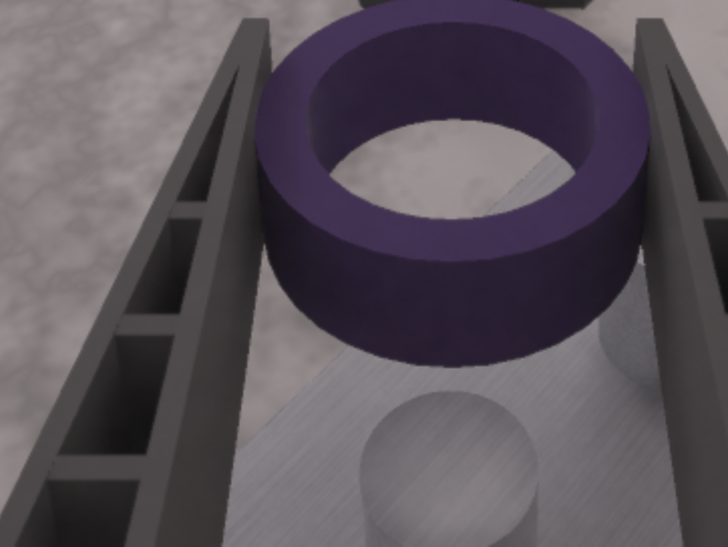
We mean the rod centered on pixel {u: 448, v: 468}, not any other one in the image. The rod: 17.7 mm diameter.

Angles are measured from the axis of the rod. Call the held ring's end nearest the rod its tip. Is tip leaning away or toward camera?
toward

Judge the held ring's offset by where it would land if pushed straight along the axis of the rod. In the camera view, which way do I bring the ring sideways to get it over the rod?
To the left

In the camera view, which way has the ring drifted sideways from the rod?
To the right

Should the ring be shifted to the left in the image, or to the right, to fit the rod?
It should be shifted to the left.

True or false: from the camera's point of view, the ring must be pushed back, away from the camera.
False

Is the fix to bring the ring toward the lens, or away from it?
Toward the lens, 15.5 mm.
